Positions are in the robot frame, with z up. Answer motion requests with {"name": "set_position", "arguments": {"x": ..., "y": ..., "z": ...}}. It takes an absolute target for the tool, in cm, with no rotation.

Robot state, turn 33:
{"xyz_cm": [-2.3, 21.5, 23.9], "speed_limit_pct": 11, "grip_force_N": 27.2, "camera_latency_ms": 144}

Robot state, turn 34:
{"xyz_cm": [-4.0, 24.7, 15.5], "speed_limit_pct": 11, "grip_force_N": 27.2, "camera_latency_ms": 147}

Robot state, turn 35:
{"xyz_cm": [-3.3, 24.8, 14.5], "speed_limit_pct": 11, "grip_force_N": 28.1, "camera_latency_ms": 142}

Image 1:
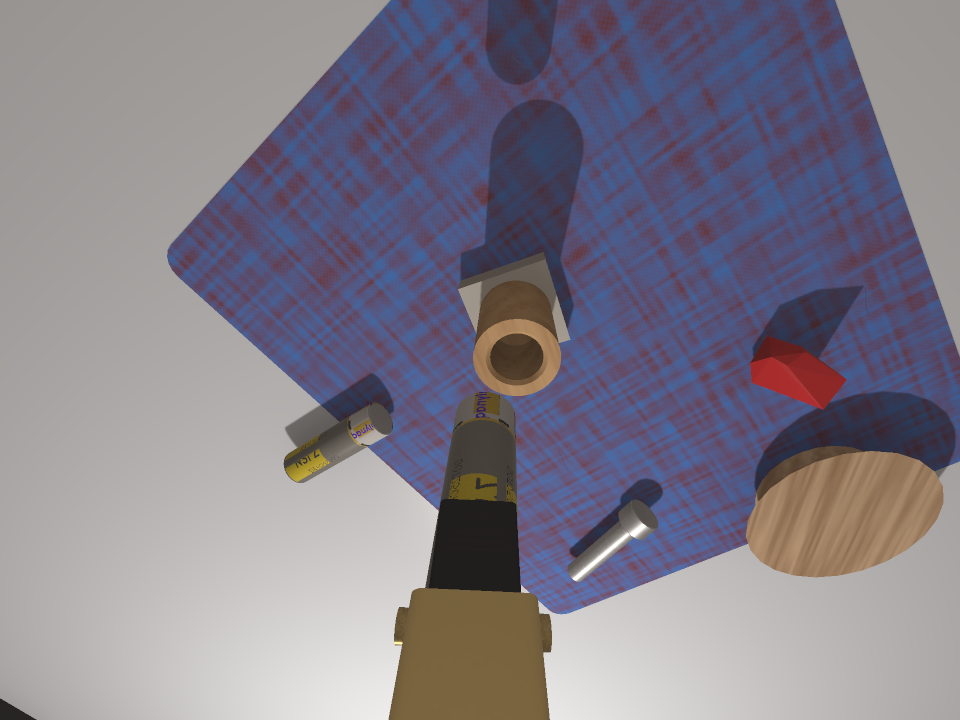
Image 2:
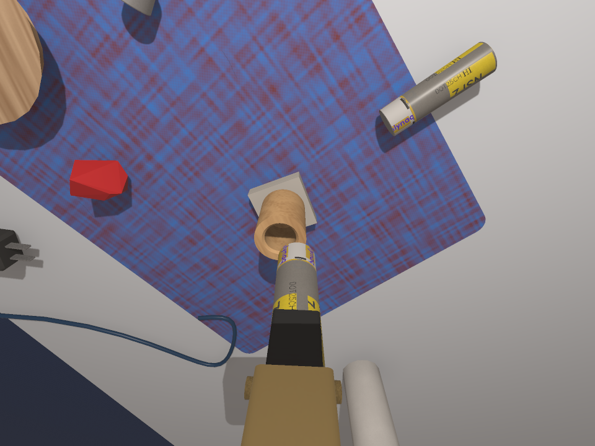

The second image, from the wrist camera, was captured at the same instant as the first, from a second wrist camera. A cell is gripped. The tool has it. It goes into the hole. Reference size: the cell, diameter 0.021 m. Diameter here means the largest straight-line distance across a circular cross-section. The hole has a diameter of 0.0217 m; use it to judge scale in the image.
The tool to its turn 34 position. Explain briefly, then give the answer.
Now at [-3.3, 24.8, 14.5]
Move by [-0.7, -0.1, 1.0]
x: -3.3 - 0.7 = -4.0
y: 24.8 - 0.1 = 24.7
z: 14.5 + 1.0 = 15.5
Answer: {"name": "set_position", "arguments": {"x": -4.0, "y": 24.7, "z": 15.5}}
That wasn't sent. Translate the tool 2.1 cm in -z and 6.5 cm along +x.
{"name": "set_position", "arguments": {"x": 3.2, "y": 24.8, "z": 12.4}}
